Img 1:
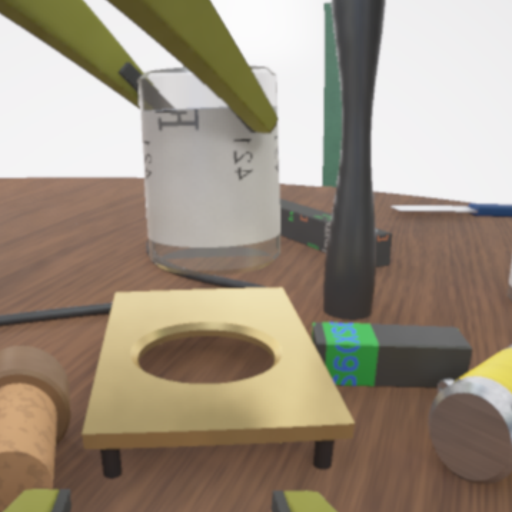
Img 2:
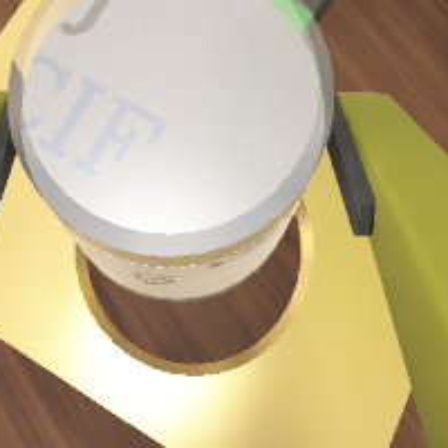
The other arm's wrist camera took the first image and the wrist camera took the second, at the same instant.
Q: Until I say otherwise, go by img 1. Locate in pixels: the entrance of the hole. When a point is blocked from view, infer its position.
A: [206, 349]
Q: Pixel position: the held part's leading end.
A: [215, 259]
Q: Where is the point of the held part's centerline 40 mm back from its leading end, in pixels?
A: [209, 122]
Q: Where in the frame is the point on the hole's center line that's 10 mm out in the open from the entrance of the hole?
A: [205, 318]
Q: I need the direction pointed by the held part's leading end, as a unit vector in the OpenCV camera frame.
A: [0.05, 0.91, 0.42]
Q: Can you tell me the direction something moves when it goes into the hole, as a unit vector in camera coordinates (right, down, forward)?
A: [0.02, 0.90, 0.44]
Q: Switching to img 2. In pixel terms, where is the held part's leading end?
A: [179, 181]
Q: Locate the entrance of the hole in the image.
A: [194, 242]
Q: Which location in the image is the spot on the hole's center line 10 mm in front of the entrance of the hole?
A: [195, 232]
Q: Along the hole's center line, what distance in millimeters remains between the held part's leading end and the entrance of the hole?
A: 26 mm
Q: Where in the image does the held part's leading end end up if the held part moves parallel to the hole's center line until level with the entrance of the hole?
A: [178, 212]
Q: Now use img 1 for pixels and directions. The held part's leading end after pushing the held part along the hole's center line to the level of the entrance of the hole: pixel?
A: [215, 342]
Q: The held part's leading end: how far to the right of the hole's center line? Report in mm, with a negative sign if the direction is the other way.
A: 3
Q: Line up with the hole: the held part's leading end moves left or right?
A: Left
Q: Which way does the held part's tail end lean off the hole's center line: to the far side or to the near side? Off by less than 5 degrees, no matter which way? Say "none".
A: none
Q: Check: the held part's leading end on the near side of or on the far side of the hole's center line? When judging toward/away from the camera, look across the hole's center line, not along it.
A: Far side
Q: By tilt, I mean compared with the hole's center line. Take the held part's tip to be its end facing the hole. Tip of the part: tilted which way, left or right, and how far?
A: 2° to the right
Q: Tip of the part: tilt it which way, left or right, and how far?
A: 2° to the left
